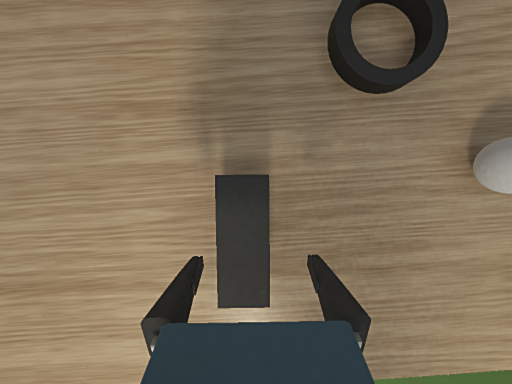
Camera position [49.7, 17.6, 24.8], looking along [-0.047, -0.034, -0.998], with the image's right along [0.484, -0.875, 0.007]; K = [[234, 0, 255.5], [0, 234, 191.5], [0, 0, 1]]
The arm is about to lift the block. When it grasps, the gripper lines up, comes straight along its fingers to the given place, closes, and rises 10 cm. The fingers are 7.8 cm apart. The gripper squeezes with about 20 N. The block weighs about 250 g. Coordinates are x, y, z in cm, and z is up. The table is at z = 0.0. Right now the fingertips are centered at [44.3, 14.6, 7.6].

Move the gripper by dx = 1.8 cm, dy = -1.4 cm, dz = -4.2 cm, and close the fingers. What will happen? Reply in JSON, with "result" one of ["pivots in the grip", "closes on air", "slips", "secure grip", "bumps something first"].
{"result": "bumps something first"}

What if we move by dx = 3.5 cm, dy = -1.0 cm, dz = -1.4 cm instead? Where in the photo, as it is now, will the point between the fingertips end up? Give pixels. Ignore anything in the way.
[287, 222]

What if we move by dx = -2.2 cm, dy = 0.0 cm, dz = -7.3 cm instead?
[245, 253]

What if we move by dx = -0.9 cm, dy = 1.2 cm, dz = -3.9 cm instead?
[238, 247]
